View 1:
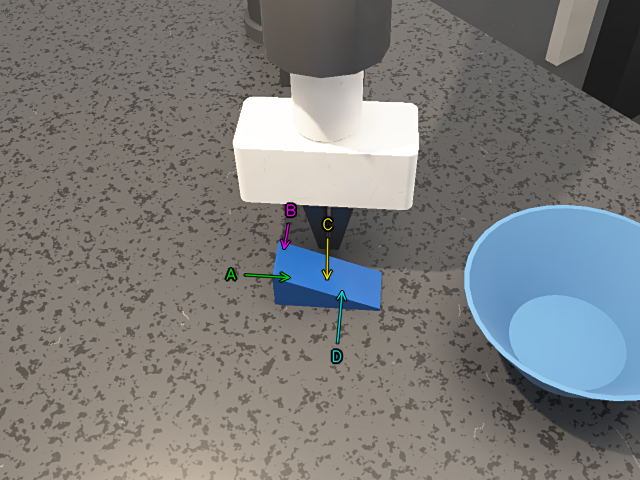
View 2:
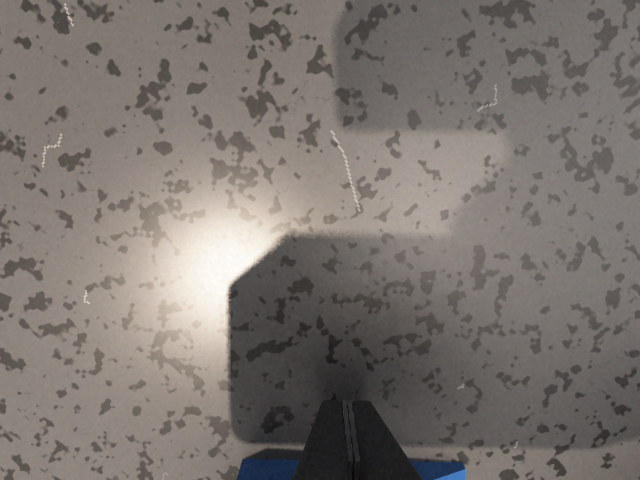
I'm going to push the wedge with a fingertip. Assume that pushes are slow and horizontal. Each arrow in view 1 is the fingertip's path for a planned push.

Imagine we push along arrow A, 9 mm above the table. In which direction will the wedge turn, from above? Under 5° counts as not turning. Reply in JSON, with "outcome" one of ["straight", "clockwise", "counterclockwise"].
{"outcome": "straight"}
